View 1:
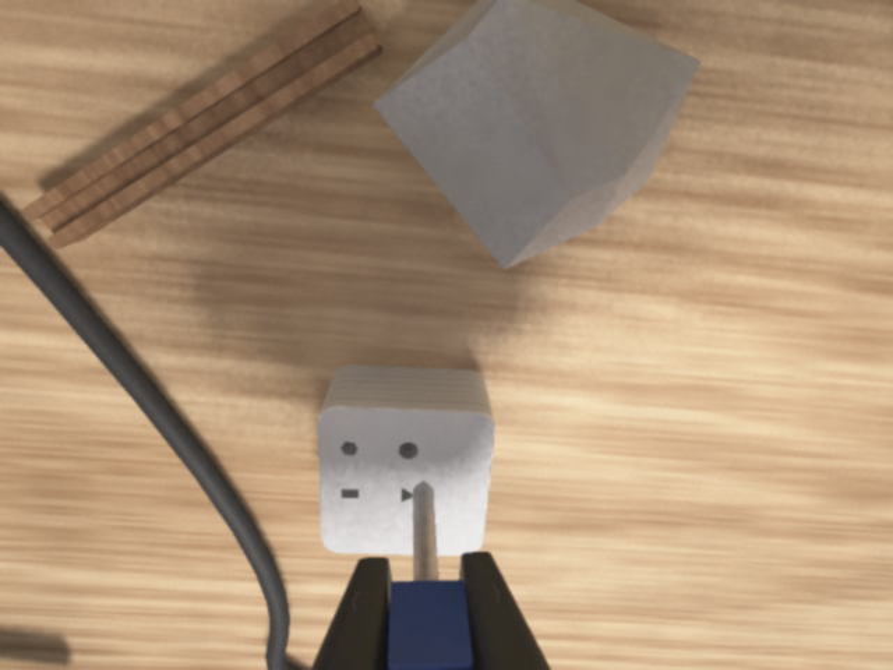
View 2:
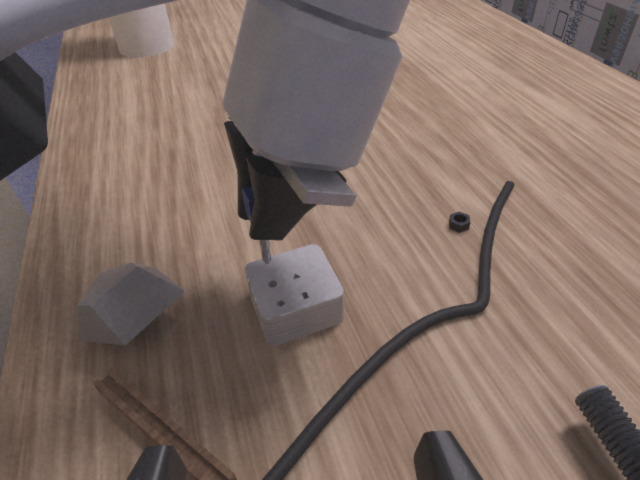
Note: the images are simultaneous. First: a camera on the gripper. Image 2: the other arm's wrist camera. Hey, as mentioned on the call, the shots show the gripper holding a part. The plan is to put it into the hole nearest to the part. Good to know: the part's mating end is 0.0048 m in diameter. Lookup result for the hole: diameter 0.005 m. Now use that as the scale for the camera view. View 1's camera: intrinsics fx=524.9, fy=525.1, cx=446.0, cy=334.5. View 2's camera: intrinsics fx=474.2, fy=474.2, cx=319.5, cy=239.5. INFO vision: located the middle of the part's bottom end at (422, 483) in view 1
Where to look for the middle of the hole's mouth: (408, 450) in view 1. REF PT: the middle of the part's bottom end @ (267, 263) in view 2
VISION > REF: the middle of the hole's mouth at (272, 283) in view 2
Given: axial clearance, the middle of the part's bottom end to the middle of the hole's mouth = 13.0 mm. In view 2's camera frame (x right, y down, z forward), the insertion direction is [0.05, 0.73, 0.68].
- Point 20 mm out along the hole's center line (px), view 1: (405, 504)
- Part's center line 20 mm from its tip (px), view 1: (425, 552)
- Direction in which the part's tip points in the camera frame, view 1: [-0.06, -0.41, 0.91]
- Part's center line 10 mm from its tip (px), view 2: (265, 249)
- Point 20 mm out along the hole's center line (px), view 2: (268, 258)
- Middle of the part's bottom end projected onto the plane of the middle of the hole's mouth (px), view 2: (270, 279)
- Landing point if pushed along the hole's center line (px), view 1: (423, 450)
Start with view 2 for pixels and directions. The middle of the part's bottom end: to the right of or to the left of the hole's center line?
Left
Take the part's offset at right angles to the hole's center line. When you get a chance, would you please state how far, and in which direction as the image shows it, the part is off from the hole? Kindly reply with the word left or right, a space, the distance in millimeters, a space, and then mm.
left 0.8 mm
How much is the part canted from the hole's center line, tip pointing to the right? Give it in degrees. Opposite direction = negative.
-2
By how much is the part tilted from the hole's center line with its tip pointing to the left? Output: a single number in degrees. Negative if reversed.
2
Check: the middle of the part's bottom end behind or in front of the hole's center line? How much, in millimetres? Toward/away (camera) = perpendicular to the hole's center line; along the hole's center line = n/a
3.7 mm behind
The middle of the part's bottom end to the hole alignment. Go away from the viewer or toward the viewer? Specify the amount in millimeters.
3.7 mm toward
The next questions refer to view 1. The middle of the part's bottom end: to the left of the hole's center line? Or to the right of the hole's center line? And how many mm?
3.7 mm right
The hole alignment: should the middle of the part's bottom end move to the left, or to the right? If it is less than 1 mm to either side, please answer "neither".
Left
